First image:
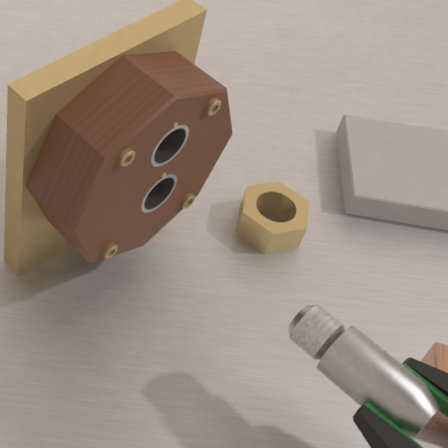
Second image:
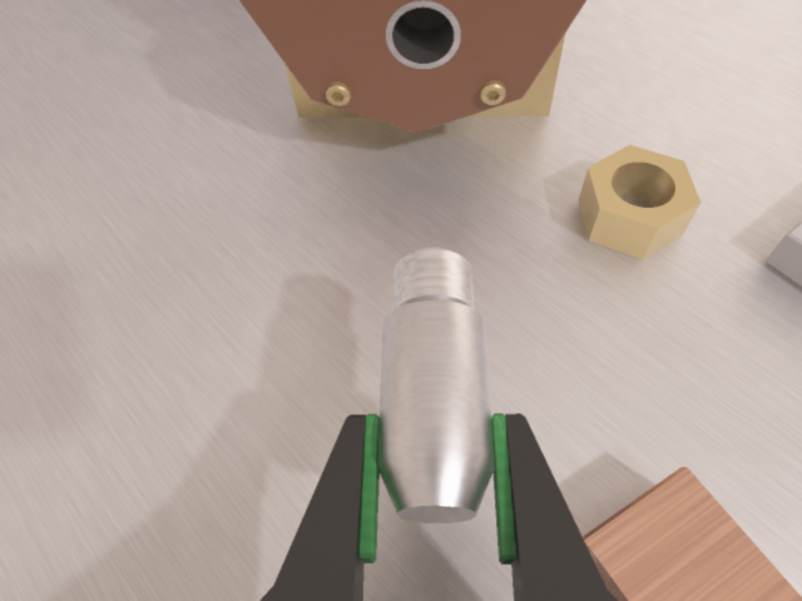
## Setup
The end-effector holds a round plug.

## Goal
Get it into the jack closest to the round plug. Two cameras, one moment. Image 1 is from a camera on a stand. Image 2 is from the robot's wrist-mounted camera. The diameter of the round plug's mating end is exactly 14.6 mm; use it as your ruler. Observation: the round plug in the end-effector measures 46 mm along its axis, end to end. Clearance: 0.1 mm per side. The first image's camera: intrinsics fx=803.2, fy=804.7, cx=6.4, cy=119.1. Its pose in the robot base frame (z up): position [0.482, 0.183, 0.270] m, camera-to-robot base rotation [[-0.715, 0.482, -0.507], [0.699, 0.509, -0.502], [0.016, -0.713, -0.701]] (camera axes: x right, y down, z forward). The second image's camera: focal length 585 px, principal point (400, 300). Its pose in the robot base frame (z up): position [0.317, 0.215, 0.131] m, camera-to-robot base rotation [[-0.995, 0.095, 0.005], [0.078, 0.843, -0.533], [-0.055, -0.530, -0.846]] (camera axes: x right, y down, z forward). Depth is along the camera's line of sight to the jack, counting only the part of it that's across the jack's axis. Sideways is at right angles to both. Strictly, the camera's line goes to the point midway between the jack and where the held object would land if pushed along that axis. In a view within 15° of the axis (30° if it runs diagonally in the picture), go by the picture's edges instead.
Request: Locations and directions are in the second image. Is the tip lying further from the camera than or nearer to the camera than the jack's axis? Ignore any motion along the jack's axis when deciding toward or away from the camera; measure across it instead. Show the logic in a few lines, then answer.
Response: The second image: tip at (432, 263), jack at (423, 36)
The first image: tip at (298, 317), jack at (159, 193)
Let g be the gap along the axis, d the offset away from the second image's camera, and s the offset to the right in the second image
s ≈ 4.3 mm
In the second image it looks 39.1 mm out along the axis: 0.56 g + 0.83 d - 0.02 s = 39.1
In the first image it looks 59.9 mm out along the axis: 0.92 g + 0.31 d + 0.25 s = 59.9
Solving: g = 62.2 mm, d = 5.3 mm
So: further
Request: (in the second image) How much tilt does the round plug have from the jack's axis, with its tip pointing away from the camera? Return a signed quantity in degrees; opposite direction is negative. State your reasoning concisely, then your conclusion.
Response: Tip at (432, 263)
30 mm back along its center line: (435, 413)
If it were straight, that would be at (427, 413)
The difference has a component of 0.8 px nearer to the camera
At about 2.25 px/mm, that's 0.8 / 2.25 = 0.4 mm
Its rear end leans asin(0.4 / 30) = 1° that way, so its tip points further from the camera
So: 1
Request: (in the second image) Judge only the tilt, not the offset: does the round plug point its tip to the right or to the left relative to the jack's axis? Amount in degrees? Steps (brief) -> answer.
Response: Tip at (432, 263)
30 mm back along its center line: (435, 413)
If it were straight, that would be at (427, 413)
The difference has a component of 7.5 px to the right
At about 6.16 px/mm, that's 7.5 / 6.16 = 1.2 mm
Its rear end leans asin(1.2 / 30) = 2° that way, so its tip points to the left
So: left, 2 degrees
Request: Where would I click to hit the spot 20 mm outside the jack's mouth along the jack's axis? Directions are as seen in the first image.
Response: (199, 229)
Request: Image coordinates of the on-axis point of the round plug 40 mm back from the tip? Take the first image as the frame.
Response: (409, 408)
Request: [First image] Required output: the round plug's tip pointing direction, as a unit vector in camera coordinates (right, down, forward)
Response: [-0.63, -0.54, 0.55]
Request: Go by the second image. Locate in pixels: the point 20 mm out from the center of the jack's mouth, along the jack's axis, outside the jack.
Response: (419, 92)
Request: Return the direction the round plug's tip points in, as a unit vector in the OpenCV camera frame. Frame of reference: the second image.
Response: [0.02, -0.84, 0.54]
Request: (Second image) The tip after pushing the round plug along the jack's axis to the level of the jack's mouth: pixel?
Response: (439, 57)
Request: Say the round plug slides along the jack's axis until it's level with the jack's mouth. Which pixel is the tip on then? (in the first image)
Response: (164, 198)
